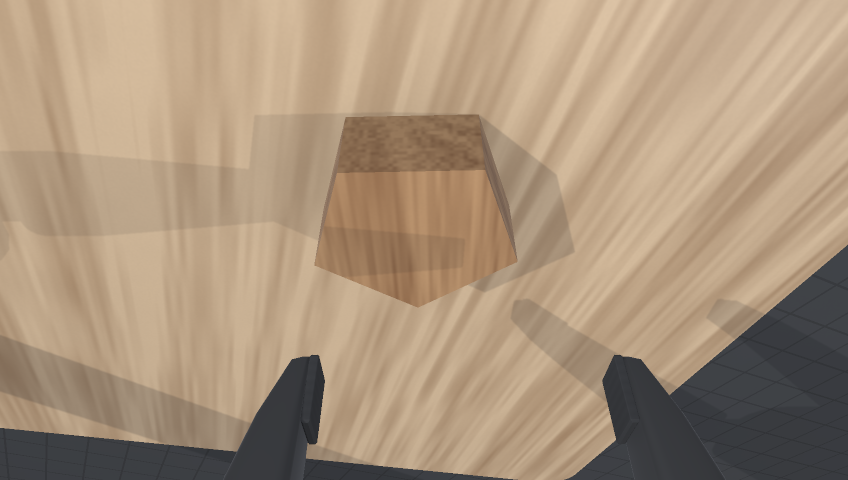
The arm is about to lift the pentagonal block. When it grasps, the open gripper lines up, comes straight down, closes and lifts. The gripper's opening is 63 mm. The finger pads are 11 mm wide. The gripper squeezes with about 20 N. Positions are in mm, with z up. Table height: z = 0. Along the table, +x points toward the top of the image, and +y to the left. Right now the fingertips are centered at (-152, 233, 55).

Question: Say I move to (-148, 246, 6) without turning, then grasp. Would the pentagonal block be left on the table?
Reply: No.

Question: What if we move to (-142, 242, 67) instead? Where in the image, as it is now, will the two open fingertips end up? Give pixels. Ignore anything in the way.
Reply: (263, 394) and (585, 394)

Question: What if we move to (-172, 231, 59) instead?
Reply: (340, 425) and (599, 424)

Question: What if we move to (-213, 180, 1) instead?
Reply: (507, 322) and (679, 322)

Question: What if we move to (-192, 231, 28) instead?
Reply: (357, 357) and (564, 357)
